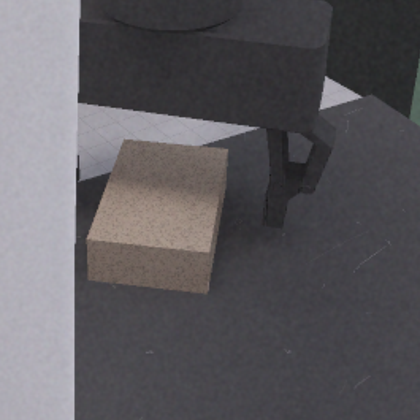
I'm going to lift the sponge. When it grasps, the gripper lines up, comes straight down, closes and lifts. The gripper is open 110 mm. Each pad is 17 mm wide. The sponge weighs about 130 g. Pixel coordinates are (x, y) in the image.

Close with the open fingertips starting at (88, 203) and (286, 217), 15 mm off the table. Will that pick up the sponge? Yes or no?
Yes
